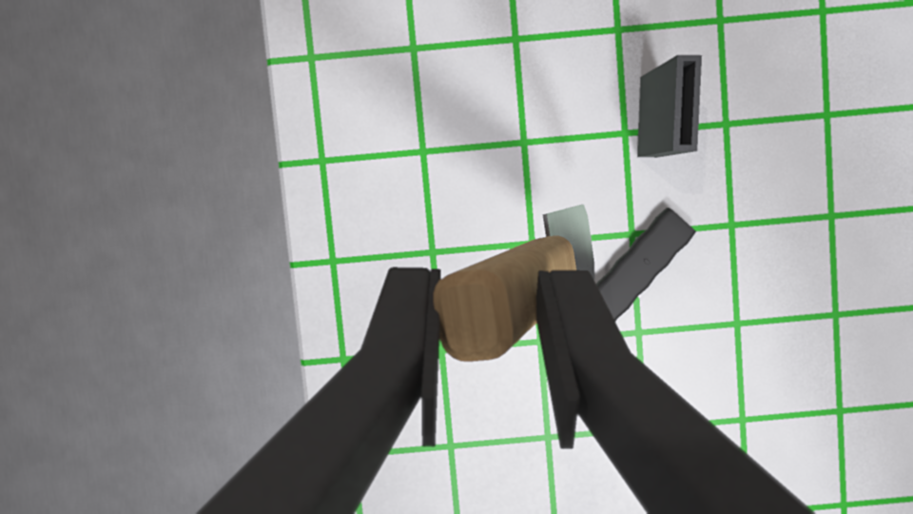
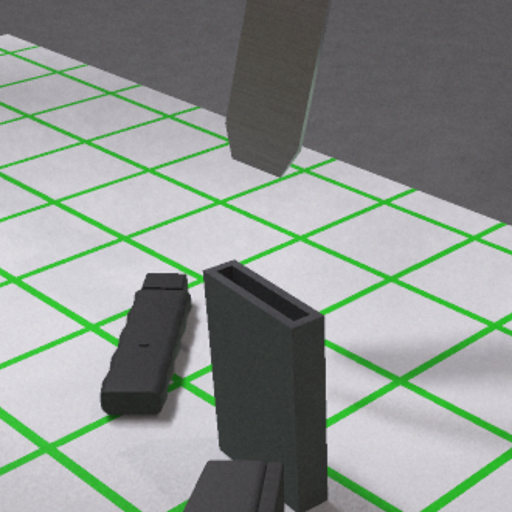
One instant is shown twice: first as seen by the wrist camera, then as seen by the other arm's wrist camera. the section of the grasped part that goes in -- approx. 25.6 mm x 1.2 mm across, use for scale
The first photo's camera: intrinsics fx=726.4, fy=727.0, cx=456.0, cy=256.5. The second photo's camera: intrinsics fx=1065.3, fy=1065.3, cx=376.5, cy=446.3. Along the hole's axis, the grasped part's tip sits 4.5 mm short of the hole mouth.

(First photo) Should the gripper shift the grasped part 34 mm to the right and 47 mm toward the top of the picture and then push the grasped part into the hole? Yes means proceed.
No. Swing the grasped part's back end 18° to the right, pivoting on its leading end. Twist it 10° clockwise, as seen from its back end. Then make that move, and slide it straight in.
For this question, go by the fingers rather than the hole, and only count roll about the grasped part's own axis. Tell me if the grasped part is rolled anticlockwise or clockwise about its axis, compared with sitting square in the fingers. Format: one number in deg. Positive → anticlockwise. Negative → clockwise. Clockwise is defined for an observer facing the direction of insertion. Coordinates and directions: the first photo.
11
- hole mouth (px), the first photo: [687, 103]
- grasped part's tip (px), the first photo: [590, 240]
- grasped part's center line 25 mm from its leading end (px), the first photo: [580, 246]
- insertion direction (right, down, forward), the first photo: [-0.01, -0.09, 1.00]
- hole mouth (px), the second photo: [261, 292]
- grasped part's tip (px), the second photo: [256, 168]
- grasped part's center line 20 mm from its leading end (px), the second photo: [271, 88]
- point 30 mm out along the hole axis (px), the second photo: [253, 157]
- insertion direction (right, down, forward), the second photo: [-0.01, 0.80, 0.60]
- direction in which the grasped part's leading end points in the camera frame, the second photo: [-0.23, 0.89, 0.39]
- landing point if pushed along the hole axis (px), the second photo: [257, 184]
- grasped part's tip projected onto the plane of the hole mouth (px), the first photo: [588, 239]
